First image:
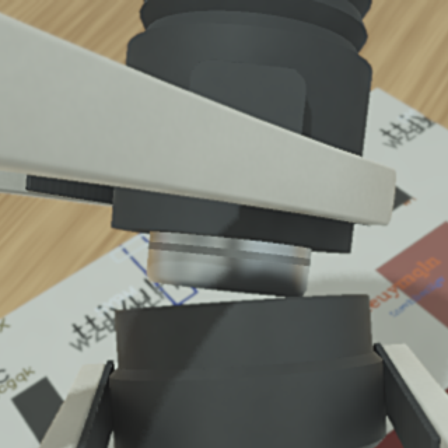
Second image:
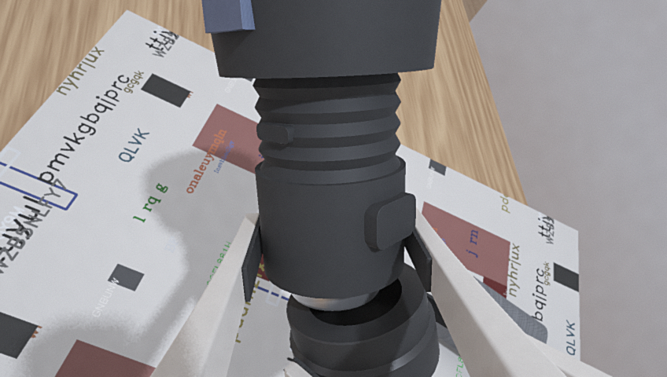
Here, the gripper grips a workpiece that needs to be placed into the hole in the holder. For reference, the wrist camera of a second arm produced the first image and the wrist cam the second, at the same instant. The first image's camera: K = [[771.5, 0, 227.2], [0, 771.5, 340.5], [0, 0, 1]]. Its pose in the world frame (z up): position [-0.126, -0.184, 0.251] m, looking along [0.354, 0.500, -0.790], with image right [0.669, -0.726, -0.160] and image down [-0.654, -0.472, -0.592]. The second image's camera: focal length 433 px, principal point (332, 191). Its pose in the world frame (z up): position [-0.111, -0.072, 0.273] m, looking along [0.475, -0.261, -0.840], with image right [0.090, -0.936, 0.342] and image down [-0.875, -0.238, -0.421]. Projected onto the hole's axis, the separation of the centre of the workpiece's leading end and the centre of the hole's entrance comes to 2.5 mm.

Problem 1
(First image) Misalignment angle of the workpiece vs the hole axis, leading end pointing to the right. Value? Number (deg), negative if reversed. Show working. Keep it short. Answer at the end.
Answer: Leading end at (225, 289)
30 mm back along its center line: (244, 112)
If it were straight, that would be at (214, 114)
The difference has a component of 29.9 px to the right
At about 5.88 px/mm, that's 29.9 / 5.88 = 5.1 mm
Its tail end leans asin(5.1 / 30) = 10° that way, so its leading end points to the left
Answer: -10
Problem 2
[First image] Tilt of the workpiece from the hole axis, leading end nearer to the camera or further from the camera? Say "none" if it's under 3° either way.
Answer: further
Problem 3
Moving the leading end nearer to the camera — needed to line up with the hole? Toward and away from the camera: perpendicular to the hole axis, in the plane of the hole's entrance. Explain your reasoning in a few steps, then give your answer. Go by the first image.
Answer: The first image: leading end at (225, 289), hole at (241, 302)
The second image: leading end at (335, 285), hole at (354, 293)
Let g be the gap along the axis, d the offset away from the first image's camera, and s the offset to the right in the first image
s ≈ -2.5 mm
In the first image it looks 2.5 mm out along the axis: 1.0 g - 0.02 d = 2.5
In the second image it looks -5.2 mm across the axis (right is positive): -0.66 d + 0.75 s = -5.2
Solving: g = 2.6 mm, d = 5.0 mm
Answer: yes
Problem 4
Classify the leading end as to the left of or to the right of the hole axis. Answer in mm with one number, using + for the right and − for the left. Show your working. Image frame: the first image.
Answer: Leading end at (225, 289), hole at (241, 302)
Gap along the axis ≈ 2.5 mm
Pushed straight in, it lands at (226, 303)
Its miss has a component of 14.6 px to the left
Scale that way ≈ 5.9 px/mm
Offset = 14.6 / 5.9 = 2.5 mm
Answer: -2.5
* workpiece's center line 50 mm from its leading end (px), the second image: (328, 120)
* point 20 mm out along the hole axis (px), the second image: (341, 235)
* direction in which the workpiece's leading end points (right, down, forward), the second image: [0.04, 0.95, 0.31]
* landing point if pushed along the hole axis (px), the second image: (336, 292)
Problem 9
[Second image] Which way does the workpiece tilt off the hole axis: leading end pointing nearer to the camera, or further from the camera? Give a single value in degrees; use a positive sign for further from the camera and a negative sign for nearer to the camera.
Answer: -3
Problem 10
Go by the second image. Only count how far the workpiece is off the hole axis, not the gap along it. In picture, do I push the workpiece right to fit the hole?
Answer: Yes
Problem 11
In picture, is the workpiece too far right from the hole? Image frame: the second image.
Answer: No
